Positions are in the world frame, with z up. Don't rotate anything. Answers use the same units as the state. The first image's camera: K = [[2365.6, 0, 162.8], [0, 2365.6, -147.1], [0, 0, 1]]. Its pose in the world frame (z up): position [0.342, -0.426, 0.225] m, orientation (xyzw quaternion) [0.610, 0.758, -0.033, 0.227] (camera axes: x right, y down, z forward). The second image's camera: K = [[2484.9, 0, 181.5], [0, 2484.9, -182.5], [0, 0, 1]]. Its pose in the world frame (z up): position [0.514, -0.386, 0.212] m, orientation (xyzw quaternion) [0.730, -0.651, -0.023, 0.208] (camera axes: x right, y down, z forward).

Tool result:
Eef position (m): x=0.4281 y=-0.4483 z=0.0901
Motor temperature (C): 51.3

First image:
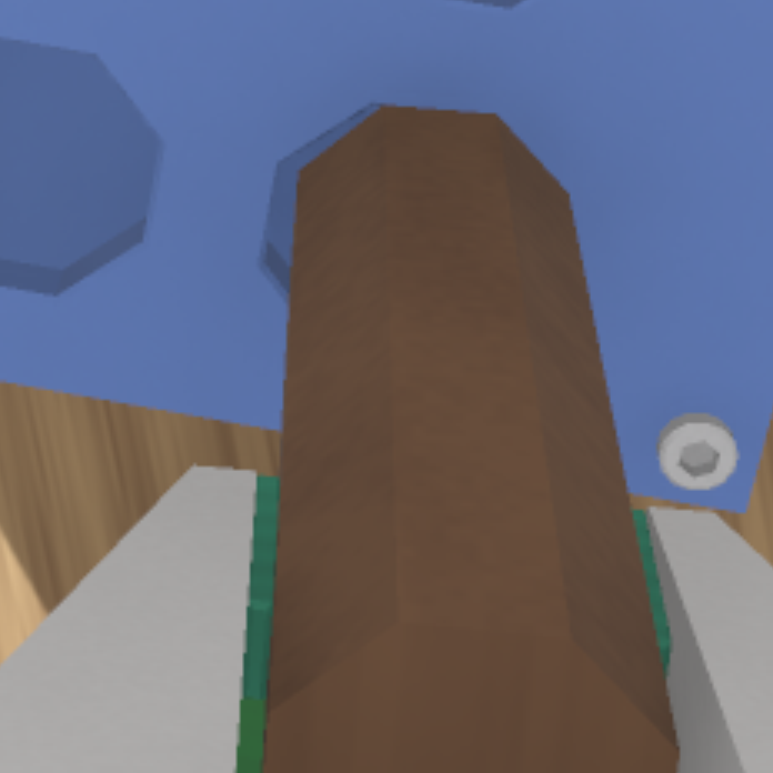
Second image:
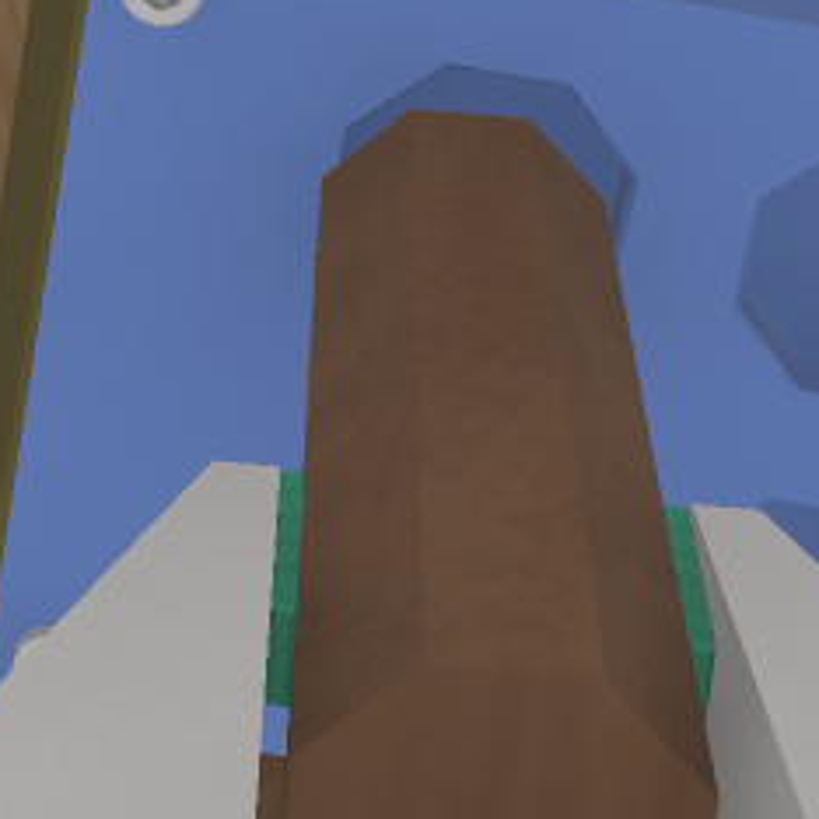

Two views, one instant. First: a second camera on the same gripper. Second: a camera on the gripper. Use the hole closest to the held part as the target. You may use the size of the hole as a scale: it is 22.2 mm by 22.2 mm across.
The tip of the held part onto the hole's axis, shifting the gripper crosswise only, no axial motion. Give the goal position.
x=0.4302 y=-0.4497 z=0.0906
